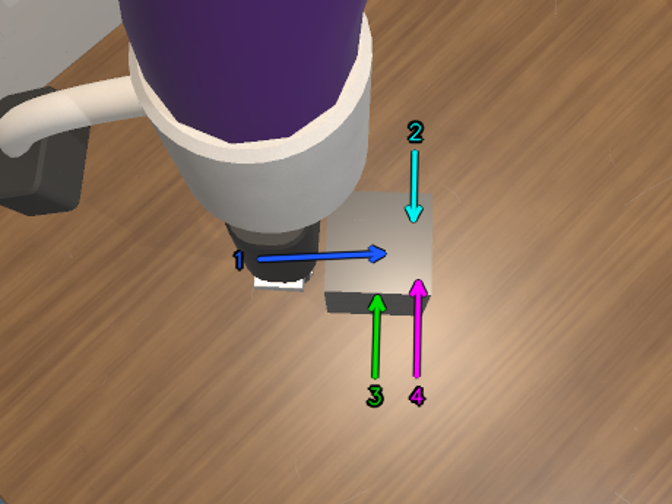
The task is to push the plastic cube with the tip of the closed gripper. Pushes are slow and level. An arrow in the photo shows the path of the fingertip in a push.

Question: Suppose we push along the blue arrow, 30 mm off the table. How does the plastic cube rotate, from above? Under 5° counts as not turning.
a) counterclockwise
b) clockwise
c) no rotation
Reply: c
